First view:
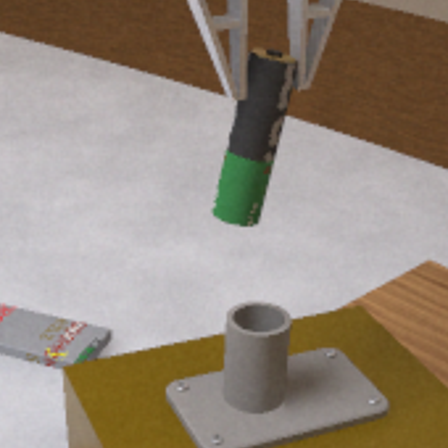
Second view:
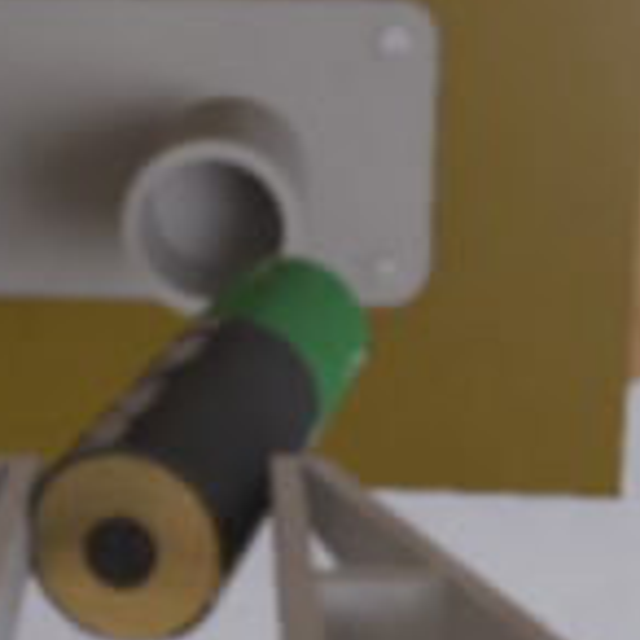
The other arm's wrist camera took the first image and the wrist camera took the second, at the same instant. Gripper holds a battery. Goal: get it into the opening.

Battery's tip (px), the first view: [235, 217]
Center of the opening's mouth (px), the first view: [258, 318]
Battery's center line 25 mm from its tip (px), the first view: [254, 138]
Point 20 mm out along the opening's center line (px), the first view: [262, 263]
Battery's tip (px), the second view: [290, 329]
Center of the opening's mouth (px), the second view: [212, 230]
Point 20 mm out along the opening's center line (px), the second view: [198, 277]
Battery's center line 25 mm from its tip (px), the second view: [221, 420]
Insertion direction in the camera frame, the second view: [0.07, -0.21, 0.98]
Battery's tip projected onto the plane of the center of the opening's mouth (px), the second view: [299, 231]
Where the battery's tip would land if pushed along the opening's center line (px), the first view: [230, 324]

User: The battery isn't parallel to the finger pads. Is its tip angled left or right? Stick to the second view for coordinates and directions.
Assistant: Right

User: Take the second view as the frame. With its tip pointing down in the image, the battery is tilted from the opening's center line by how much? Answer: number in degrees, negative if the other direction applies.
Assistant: 0

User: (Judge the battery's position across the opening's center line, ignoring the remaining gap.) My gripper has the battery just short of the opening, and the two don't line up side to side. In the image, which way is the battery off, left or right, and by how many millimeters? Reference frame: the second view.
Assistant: Right, 10.0 mm

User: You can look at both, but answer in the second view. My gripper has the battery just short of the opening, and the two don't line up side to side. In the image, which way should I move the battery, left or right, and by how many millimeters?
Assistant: Left, 10.0 mm

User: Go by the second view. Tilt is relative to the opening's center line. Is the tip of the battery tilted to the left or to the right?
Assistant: The tip is tilted to the right.

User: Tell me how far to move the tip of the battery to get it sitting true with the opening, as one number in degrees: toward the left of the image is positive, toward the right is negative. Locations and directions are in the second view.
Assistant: 11°
